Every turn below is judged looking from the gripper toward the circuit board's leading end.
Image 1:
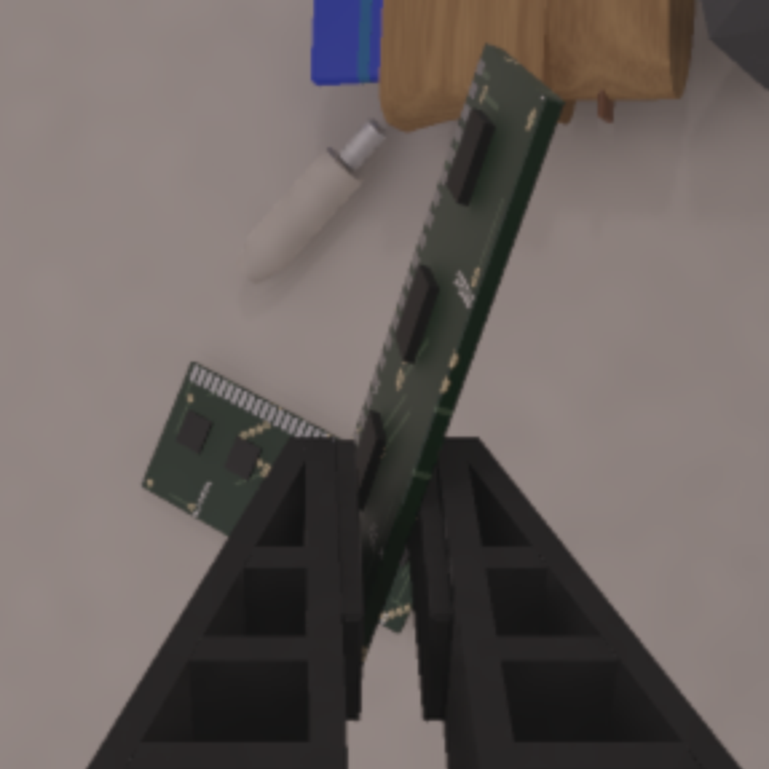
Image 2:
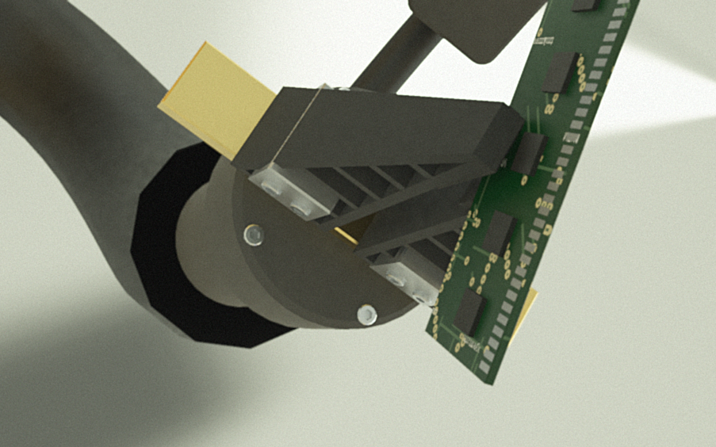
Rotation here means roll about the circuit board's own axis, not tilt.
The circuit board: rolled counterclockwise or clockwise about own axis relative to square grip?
clockwise

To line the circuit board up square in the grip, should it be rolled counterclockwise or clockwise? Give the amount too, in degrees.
counterclockwise, 16.9°

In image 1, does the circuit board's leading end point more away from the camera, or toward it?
away
